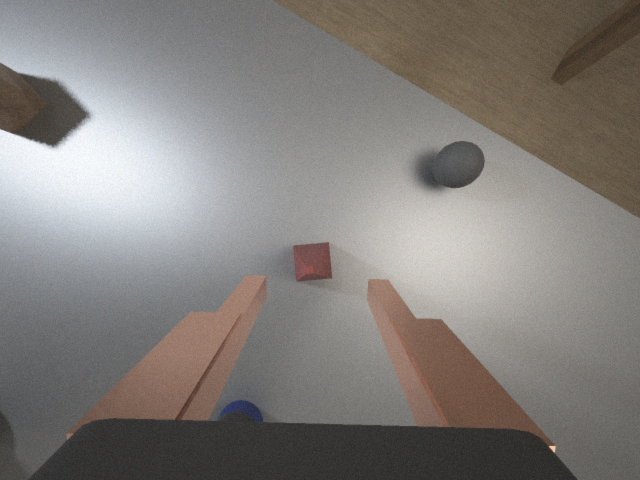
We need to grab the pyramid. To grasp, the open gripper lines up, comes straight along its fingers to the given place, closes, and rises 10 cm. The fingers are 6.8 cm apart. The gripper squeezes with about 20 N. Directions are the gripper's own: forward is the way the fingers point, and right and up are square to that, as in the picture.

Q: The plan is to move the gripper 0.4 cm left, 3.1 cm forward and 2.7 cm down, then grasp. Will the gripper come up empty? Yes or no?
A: Yes

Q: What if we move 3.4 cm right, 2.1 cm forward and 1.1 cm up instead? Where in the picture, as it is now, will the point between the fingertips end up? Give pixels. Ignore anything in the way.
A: (363, 263)

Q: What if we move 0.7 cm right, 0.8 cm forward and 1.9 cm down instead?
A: (326, 306)
